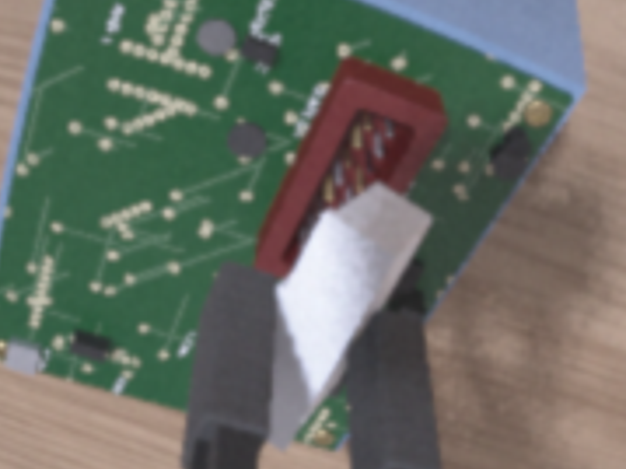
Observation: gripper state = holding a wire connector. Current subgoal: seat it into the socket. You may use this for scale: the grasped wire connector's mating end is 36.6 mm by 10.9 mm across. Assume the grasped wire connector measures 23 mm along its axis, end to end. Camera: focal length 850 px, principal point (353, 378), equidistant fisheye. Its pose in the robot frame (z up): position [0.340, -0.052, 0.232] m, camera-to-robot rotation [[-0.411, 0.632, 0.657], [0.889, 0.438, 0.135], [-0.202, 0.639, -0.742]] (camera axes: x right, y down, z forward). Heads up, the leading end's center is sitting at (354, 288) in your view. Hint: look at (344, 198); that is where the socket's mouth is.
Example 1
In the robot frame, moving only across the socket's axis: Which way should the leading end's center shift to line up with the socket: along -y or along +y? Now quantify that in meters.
-y, 0.0024 m
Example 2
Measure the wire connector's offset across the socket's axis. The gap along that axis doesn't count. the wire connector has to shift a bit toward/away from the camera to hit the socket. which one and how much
toward, 3.5 mm
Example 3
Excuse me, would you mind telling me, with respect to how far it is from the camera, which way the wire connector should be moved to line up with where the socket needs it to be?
Nearer the camera
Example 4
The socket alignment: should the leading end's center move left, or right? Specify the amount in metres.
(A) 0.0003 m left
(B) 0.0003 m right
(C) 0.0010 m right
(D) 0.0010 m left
D
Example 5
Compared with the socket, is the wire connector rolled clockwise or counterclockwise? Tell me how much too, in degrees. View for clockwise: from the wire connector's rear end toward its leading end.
0°
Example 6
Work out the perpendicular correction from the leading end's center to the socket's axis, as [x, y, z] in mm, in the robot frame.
[-2.7, -2.4, 0.6]
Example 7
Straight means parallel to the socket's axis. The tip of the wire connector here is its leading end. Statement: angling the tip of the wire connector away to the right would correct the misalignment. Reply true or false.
false
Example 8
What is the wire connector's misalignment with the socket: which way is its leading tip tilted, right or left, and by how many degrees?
Right, 20 degrees
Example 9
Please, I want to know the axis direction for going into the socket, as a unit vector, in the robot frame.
[0.00, -0.25, -0.97]
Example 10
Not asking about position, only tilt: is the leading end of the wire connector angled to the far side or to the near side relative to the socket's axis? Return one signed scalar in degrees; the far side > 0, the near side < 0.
21
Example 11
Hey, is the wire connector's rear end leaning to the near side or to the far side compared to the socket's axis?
near side
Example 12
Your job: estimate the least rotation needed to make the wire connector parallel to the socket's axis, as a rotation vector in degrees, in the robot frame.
[-27, 9, -2]
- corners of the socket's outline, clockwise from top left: (357, 105), (419, 129), (333, 279), (278, 262)
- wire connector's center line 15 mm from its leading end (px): (321, 321)
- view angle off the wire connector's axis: 28°
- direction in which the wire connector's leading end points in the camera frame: [0.33, -0.42, 0.84]
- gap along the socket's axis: 0.0213 m
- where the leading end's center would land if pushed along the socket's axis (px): (350, 214)
